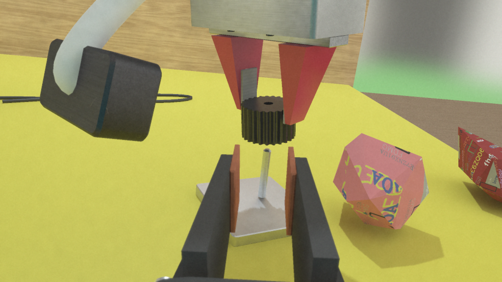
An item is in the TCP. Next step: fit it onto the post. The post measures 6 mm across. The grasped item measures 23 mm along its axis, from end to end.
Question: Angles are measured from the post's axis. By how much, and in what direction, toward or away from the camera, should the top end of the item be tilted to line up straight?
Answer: 5° away from the camera
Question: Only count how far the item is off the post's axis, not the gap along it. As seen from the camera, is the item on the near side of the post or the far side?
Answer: near
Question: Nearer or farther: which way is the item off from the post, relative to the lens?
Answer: Nearer
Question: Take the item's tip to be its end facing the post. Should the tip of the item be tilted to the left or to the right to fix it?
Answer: The tip should be tilted to the left.
